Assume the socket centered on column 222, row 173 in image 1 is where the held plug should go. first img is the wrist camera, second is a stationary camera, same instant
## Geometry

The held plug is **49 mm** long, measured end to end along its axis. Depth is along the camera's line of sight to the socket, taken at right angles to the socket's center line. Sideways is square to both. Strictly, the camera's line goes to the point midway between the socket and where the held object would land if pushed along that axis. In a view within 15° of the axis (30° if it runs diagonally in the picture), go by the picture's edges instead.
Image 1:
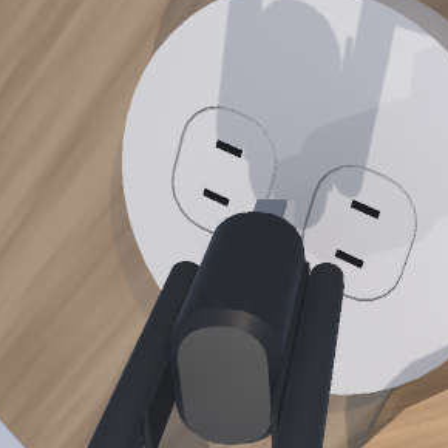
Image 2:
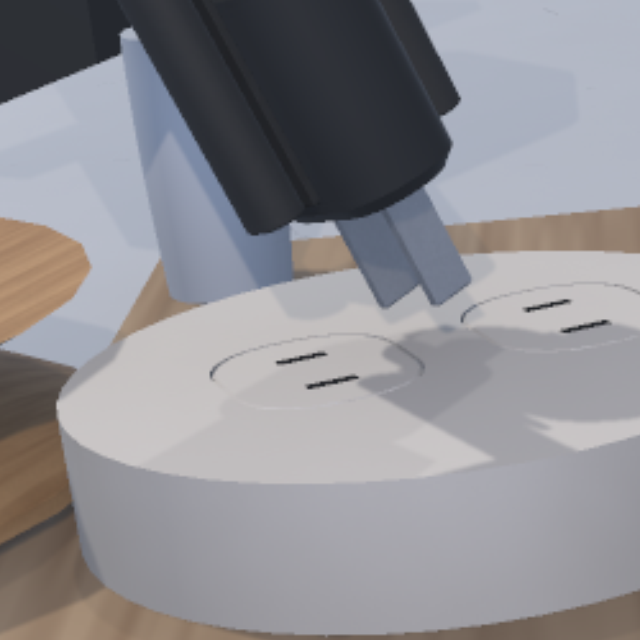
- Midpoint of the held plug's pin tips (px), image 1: (273, 226)
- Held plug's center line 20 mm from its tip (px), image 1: (257, 281)
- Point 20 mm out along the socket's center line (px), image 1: (172, 200)
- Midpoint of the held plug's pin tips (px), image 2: (426, 296)
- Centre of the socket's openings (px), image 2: (566, 315)
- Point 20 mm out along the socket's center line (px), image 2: (551, 167)
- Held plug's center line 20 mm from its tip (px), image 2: (355, 162)
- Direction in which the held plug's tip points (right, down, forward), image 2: [0.45, 0.82, 0.36]
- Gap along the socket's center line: 5 mm
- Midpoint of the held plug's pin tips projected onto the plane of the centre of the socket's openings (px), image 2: (431, 336)
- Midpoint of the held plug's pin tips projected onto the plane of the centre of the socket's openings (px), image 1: (285, 217)
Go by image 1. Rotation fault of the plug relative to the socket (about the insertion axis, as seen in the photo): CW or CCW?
CCW
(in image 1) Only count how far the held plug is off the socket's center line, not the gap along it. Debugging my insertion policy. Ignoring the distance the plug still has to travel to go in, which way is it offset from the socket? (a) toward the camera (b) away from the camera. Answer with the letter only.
a
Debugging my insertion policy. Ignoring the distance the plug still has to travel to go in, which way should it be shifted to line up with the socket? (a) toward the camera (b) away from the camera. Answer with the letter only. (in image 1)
b
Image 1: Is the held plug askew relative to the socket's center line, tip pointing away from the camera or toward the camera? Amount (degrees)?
8° away
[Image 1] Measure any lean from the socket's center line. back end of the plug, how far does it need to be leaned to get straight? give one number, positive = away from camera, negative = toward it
+8°
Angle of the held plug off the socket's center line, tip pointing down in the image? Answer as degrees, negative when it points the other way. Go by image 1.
-19
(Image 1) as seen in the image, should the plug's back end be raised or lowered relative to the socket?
it should be raised.
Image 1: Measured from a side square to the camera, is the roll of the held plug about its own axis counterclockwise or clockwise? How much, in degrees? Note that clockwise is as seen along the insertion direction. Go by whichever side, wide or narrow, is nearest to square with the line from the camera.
17° counterclockwise
